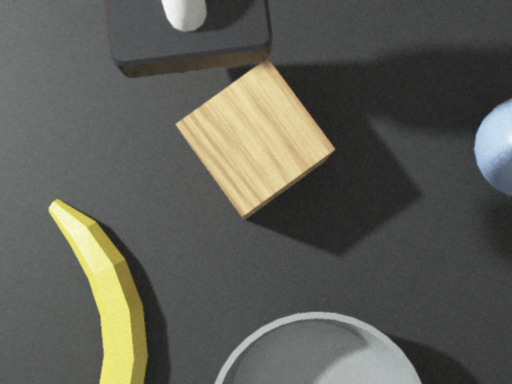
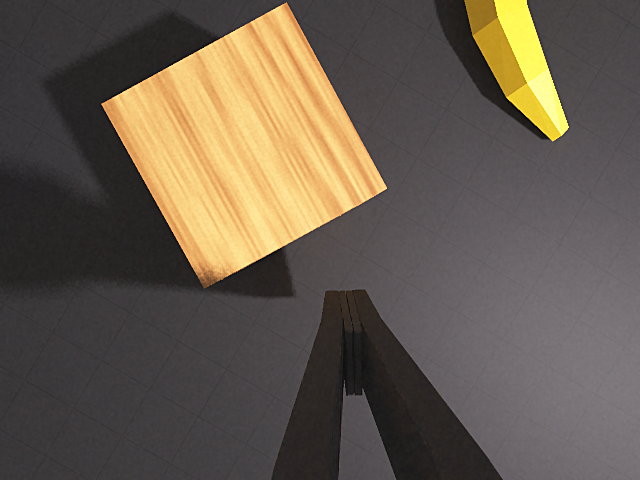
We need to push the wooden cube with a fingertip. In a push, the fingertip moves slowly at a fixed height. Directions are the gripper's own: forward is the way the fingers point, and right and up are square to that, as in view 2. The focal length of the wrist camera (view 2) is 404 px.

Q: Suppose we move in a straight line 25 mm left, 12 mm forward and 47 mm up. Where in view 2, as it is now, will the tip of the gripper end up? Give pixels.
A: (273, 188)

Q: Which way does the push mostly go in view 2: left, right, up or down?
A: up

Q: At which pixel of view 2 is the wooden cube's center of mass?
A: (259, 163)

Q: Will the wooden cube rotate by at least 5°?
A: No
